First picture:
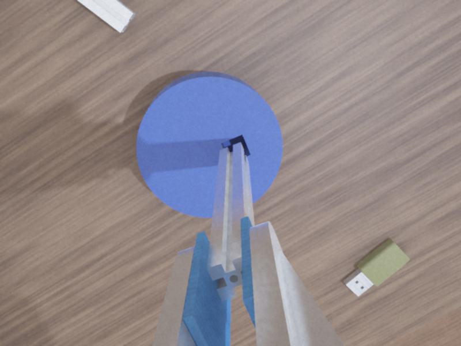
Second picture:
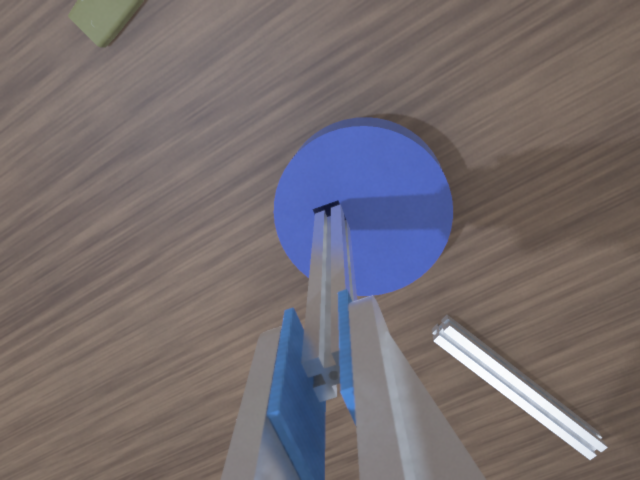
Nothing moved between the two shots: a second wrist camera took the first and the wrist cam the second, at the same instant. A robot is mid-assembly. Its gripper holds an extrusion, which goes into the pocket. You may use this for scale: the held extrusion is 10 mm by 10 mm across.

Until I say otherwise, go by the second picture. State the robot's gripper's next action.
Swing the extrusion's back end 5° to the left and 2° away from the viewer, pivoting on its tip. Move the extrusion 0.1 cm to the left and 0.1 cm away from the viewer. Then guide it straight in.

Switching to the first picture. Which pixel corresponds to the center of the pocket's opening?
(236,149)

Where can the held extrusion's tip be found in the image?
(234,156)

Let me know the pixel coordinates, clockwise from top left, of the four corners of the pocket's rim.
(221,143), (242,134), (250,154), (229,163)

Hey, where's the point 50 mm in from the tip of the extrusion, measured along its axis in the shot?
(234,201)

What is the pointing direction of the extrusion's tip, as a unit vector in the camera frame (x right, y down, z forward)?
[0.02, -0.35, 0.94]

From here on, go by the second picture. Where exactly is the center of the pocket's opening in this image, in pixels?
(330,217)

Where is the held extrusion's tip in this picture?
(332,221)

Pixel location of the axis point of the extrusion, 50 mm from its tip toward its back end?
(333,278)

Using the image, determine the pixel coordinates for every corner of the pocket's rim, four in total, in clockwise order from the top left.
(312,209), (338,200), (348,225), (322,233)

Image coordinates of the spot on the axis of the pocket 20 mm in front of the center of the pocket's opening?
(325,235)

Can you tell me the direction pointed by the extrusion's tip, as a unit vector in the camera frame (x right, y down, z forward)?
[0.02, -0.35, 0.94]

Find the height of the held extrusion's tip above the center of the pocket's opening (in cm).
0.8 cm

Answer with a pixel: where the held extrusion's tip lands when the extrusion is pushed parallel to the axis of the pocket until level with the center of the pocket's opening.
(334,214)

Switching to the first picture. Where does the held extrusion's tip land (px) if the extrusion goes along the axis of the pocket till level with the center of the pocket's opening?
(232,151)

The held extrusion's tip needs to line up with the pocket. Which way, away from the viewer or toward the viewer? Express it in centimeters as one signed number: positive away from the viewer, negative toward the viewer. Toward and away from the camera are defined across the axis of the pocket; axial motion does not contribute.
-0.1
